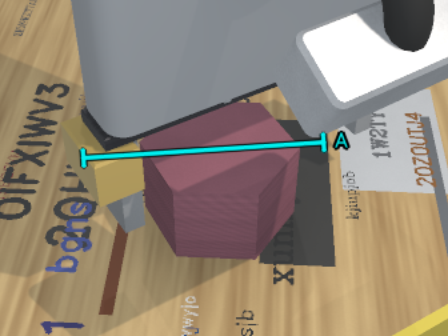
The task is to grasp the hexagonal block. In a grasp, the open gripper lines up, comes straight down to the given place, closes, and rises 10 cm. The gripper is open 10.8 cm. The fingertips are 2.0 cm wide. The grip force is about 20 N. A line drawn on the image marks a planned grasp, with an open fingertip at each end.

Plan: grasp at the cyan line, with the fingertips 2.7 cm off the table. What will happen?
It's held firmly, and lifts cleanly.
